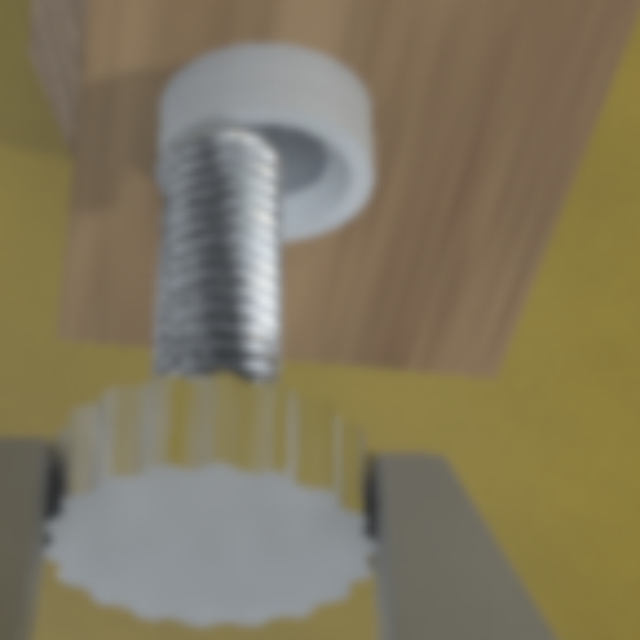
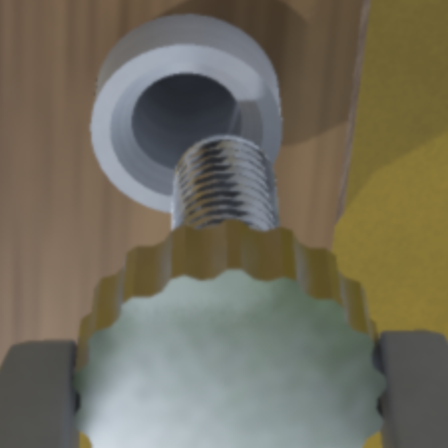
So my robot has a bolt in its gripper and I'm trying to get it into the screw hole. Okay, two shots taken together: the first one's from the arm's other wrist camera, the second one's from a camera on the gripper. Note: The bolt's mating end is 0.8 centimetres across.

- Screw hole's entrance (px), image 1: x=264, y=178
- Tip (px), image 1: x=223, y=163
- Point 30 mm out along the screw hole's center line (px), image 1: x=257, y=585
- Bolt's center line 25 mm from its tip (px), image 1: x=211, y=501
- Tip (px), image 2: x=224, y=177
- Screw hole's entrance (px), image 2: x=186, y=132
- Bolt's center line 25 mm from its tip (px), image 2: x=229, y=371
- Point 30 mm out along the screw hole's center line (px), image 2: x=181, y=365
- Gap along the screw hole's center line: 1.5 mm
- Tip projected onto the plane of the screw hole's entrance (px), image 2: x=224, y=168
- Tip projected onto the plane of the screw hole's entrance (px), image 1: x=224, y=146
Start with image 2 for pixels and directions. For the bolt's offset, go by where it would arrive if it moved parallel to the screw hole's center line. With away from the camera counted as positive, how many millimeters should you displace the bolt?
-3.2 mm
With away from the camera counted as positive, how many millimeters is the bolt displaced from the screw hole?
3.2 mm
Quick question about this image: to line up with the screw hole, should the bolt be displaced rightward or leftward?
It should be displaced leftward.
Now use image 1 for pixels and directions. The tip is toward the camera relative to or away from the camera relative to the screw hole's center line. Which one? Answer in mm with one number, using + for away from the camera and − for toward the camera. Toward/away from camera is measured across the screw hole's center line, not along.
-3.3
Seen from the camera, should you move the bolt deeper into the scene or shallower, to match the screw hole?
Deeper
